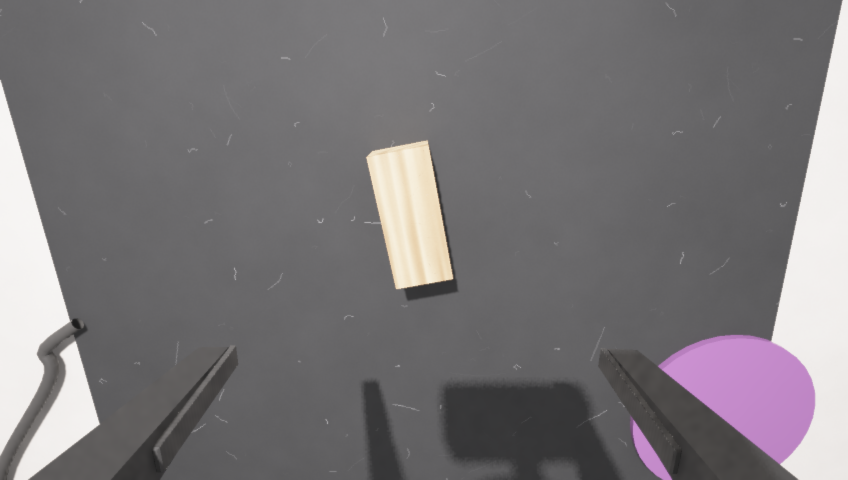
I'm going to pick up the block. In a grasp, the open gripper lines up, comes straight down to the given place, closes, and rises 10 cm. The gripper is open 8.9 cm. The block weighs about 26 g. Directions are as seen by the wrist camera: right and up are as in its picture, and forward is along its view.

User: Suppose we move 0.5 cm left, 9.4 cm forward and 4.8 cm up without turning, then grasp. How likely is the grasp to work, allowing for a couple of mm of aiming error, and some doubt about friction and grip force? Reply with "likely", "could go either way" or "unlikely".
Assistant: could go either way

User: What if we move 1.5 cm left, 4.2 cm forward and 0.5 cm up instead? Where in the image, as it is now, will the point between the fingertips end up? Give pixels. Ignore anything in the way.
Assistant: [377, 310]

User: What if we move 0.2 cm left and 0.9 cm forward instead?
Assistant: [412, 346]

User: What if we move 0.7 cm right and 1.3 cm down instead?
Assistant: [448, 407]

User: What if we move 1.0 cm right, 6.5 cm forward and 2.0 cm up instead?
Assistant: [446, 262]
